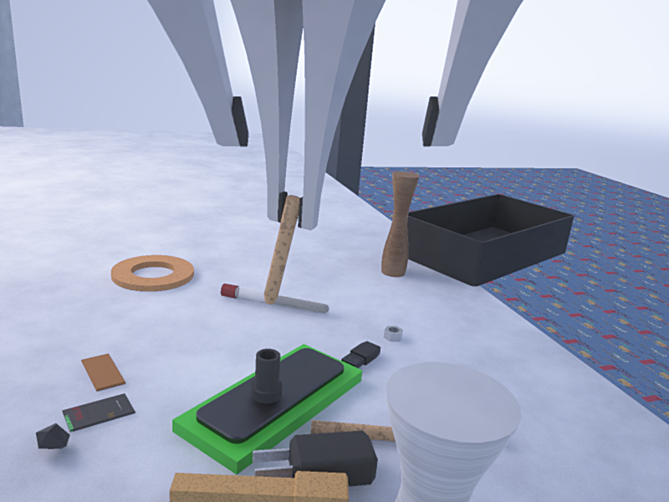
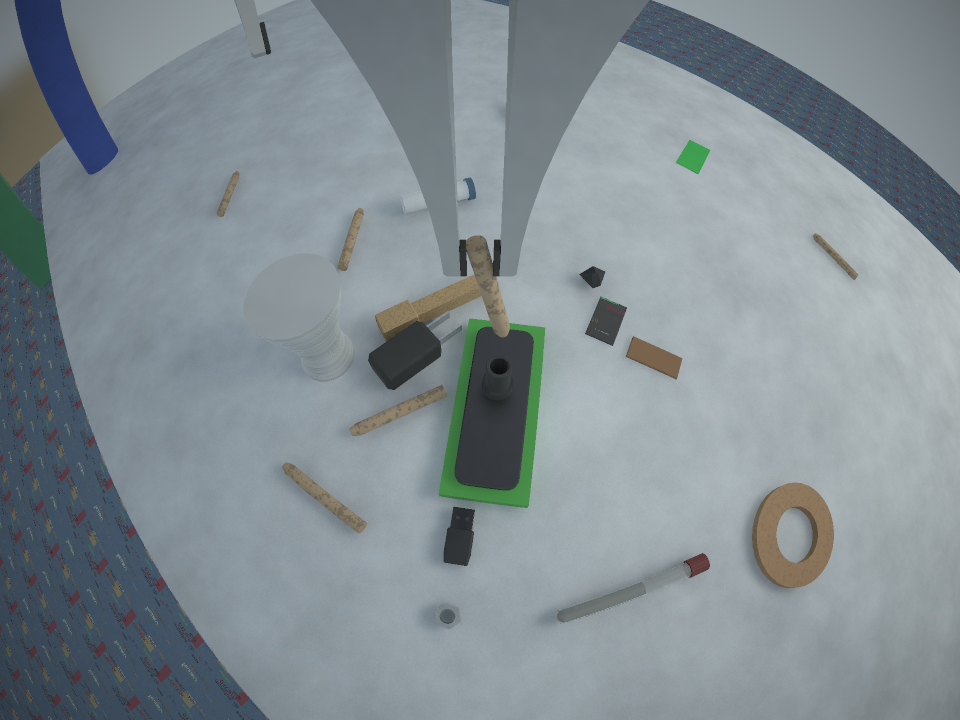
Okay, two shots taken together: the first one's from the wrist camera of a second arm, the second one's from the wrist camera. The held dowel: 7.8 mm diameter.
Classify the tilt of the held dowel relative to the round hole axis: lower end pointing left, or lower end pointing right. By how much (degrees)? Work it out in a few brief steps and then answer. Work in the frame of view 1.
Lower end at (269, 301)
50 mm back along its center line: (289, 220)
If it were straight, that would be at (273, 214)
The difference has a component of 16.0 px right
At about 1.97 px/mm, that's 16.0 / 1.97 = 8.1 mm
Its back end leans asin(8.1 / 50) = 9° that way, so its lower end points left
Answer: 9° left

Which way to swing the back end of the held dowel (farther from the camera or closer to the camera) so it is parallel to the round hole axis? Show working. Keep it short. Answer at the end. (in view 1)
If it were straight, the held dowel would be seen about 64° from end-on
It's seen about 58° from end-on
Its back end leans 64 - 58 = 6° closer to the camera, so its lower end points farther from the camera
Answer: farther

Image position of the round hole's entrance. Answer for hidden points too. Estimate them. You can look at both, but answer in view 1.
(268, 354)

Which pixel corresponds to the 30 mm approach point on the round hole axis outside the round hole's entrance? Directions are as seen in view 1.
(270, 306)

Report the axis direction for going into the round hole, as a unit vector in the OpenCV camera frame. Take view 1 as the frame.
[-0.08, 0.93, 0.36]

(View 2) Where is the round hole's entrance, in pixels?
(499, 365)

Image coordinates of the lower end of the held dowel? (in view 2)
(503, 333)

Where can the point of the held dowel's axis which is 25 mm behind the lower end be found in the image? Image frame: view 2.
(493, 302)

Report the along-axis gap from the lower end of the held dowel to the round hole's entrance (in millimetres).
33.0

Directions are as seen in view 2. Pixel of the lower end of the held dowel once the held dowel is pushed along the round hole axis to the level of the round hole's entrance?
(500, 364)

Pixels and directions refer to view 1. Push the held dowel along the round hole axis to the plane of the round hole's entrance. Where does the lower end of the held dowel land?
(266, 354)

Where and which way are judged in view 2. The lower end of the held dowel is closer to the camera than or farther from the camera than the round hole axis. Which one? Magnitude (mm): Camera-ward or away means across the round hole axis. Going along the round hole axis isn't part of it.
0.5 mm farther
